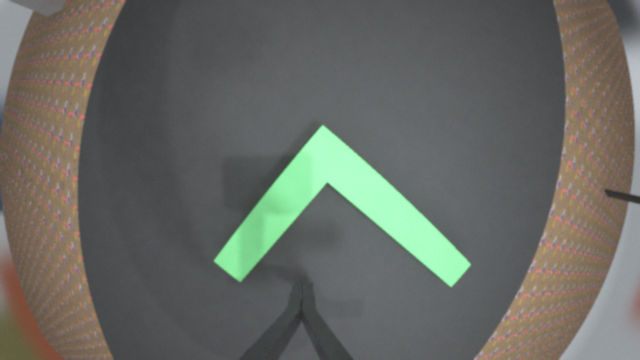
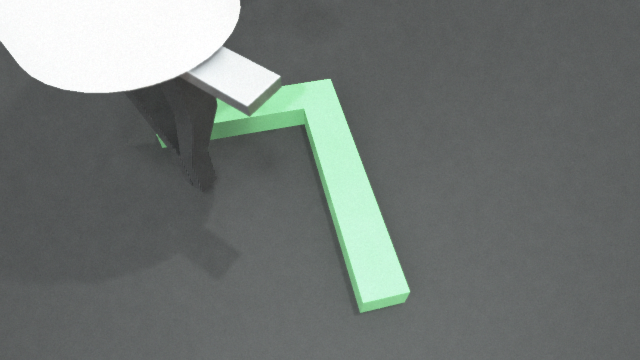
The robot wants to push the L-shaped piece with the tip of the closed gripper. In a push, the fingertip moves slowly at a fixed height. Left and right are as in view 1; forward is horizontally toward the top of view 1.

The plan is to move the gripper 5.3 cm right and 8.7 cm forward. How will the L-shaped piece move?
It slides along with almost no turn.

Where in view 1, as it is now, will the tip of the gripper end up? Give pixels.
(384, 166)

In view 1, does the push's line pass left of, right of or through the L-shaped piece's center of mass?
Through it

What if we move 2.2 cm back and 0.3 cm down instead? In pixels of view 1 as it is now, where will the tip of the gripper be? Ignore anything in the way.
(304, 309)

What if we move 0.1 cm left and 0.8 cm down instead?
(303, 283)
